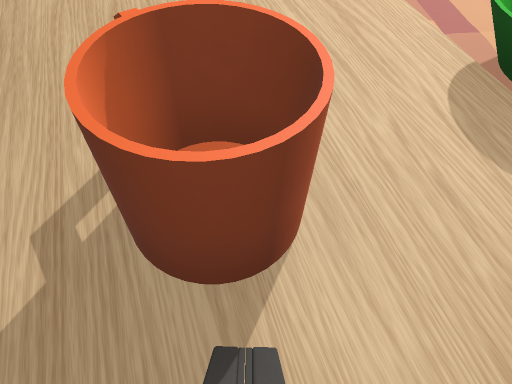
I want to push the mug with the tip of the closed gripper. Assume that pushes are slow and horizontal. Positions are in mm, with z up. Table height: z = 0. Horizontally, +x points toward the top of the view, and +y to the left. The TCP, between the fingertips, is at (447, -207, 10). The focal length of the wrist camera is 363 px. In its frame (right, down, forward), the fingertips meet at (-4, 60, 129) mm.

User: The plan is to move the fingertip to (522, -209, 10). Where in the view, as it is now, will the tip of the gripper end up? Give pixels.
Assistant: (251, 190)

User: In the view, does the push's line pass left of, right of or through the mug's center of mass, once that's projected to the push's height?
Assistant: Right of it

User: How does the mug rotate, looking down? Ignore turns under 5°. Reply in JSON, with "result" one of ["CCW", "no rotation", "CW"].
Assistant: {"result": "CCW"}
